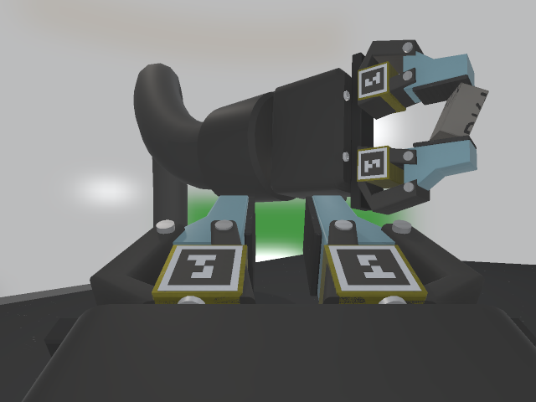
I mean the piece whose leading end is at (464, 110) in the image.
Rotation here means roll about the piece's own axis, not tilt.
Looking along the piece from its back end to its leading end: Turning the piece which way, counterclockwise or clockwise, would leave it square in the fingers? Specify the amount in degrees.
22.7 degrees clockwise

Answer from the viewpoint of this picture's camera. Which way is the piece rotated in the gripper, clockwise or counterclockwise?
clockwise
